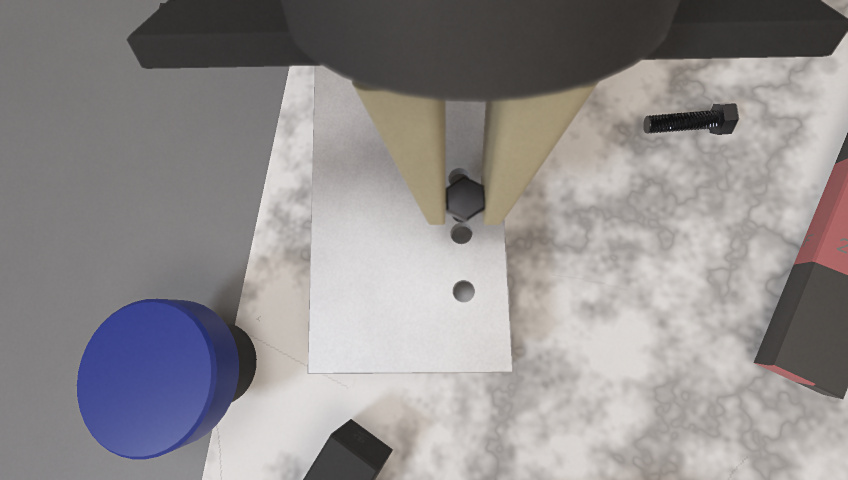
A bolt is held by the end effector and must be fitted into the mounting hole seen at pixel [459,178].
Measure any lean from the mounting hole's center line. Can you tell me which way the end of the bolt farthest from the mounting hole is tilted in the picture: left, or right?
Right
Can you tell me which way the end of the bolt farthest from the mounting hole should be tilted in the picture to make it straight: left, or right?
Left
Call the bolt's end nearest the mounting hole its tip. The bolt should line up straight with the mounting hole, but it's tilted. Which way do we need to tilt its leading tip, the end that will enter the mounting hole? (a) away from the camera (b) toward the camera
b
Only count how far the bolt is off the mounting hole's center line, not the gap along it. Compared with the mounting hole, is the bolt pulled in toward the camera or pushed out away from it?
Pulled in
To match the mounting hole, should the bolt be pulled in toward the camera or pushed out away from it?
Pushed out
